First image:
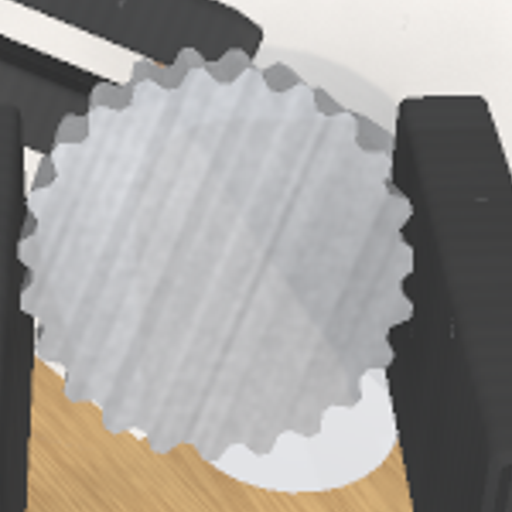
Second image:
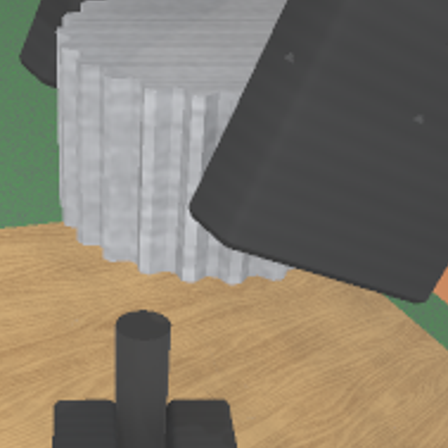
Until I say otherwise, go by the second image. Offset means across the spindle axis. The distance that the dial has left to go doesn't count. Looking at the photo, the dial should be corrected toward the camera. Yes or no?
No

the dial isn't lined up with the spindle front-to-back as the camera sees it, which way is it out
forward, toward the camera

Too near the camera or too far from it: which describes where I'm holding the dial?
Too near the camera.

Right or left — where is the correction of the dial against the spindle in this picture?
Left
